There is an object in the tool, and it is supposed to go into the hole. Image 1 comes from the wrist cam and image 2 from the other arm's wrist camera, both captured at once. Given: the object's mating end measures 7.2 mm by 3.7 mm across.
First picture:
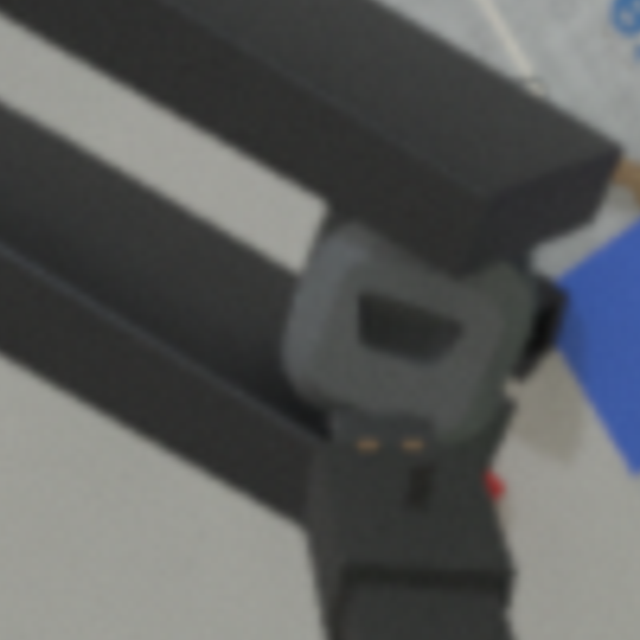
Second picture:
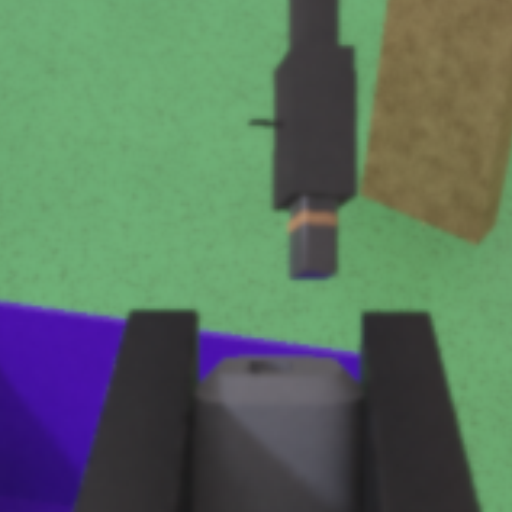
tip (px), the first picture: (377, 434)
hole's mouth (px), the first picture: (405, 332)
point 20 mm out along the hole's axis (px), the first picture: (386, 459)
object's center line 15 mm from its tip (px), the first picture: (407, 552)
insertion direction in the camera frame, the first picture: [0.00, -0.32, 0.95]
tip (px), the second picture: (313, 276)
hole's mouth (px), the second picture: (269, 366)
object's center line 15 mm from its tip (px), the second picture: (313, 123)
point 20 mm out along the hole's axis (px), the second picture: (271, 154)
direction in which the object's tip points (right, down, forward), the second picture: [0.00, 0.96, -0.30]
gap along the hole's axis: 8.4 mm
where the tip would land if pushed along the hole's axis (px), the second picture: (313, 366)
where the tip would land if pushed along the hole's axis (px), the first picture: (385, 382)

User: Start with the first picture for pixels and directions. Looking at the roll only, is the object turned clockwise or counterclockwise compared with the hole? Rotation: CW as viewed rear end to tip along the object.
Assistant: counterclockwise

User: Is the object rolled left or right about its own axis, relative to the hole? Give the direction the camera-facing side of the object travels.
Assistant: left

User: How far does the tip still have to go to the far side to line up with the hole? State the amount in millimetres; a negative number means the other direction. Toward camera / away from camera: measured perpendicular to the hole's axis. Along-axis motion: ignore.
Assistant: -4.1

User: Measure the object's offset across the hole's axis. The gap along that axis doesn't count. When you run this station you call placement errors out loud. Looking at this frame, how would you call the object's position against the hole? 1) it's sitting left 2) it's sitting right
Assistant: 1

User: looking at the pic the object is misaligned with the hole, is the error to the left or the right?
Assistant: to the left

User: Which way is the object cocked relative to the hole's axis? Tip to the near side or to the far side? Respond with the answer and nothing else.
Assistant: near side

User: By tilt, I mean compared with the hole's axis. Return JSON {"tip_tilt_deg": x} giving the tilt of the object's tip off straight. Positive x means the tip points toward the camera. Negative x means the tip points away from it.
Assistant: {"tip_tilt_deg": 2.3}

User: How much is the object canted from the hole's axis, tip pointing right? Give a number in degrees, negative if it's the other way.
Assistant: -11.3

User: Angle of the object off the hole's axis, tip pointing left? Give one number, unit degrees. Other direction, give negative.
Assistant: 11.3
